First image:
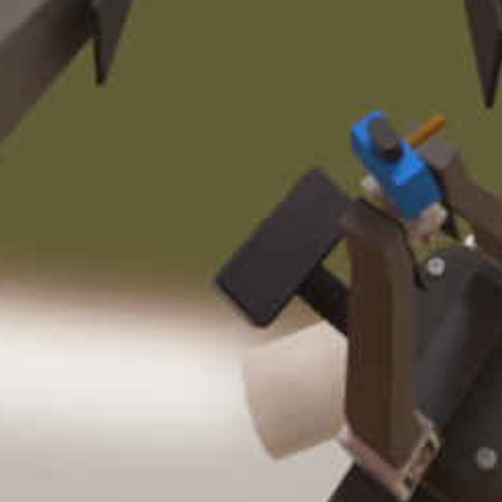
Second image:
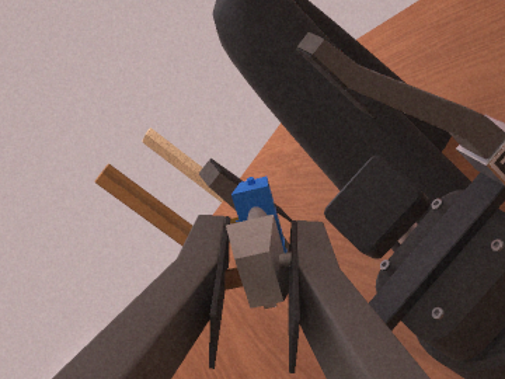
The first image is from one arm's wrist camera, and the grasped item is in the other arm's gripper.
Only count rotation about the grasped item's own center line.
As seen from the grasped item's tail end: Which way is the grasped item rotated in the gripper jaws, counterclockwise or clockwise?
Counterclockwise
